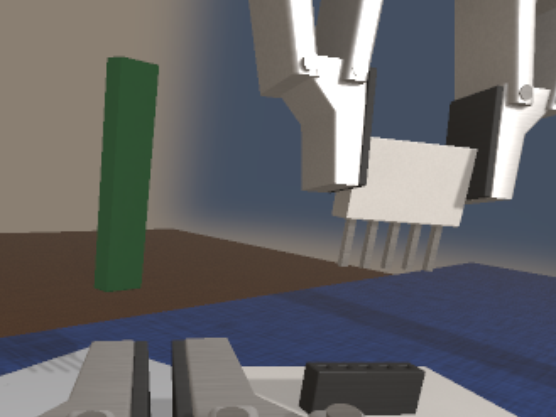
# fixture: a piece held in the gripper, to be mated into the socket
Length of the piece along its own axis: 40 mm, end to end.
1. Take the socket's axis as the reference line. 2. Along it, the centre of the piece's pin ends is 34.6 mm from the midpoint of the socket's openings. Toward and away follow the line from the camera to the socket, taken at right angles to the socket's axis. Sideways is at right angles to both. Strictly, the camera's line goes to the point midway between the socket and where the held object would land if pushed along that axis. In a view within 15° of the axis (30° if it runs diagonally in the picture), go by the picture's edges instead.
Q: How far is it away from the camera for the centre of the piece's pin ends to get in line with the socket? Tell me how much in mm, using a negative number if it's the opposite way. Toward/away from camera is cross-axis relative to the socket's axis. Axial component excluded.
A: -0.1
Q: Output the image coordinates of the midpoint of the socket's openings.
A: [366, 366]
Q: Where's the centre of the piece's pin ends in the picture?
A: [385, 268]
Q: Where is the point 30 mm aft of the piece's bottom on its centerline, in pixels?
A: [405, 175]
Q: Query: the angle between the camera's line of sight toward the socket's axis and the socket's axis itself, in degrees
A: 73°
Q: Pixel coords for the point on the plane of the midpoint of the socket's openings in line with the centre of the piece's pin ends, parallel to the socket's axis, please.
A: [365, 366]
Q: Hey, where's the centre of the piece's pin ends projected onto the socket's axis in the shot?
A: [386, 268]
